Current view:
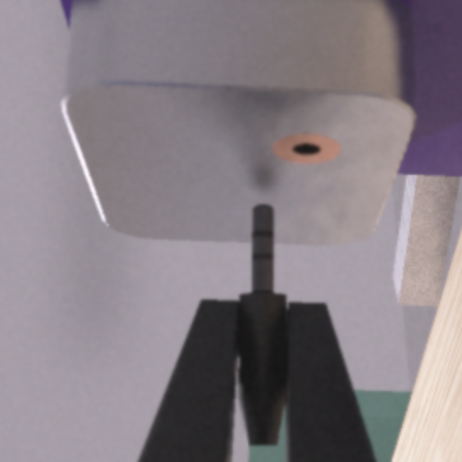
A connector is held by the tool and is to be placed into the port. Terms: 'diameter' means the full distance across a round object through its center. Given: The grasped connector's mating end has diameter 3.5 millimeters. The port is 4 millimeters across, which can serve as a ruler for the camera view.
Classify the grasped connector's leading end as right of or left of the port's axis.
Left

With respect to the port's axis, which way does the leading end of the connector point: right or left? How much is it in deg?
Left, 1 degree

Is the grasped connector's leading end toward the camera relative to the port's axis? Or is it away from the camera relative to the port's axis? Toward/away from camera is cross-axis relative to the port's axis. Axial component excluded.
Away

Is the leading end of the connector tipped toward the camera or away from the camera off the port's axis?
Toward

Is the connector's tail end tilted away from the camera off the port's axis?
Yes

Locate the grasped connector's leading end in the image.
(263, 205)

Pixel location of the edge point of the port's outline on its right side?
(321, 149)

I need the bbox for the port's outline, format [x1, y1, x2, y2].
[292, 142, 321, 155]

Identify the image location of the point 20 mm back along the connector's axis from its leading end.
(262, 333)

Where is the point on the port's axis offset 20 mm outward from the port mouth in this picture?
(304, 285)

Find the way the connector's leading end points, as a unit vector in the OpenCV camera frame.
[0.00, -0.99, 0.13]

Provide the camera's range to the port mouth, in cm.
13.4 cm

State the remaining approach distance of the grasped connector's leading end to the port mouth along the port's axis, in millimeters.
1.6 mm

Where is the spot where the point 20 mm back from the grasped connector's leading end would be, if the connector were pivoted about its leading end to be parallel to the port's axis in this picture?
(259, 329)

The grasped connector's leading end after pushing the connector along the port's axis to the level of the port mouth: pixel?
(263, 195)

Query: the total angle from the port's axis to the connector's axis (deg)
11 degrees
